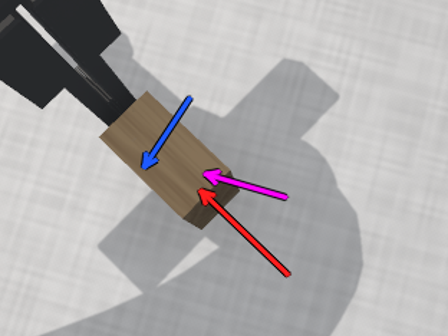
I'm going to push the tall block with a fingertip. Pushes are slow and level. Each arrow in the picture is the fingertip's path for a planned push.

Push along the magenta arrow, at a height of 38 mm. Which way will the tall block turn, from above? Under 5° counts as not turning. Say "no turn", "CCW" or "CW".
no turn
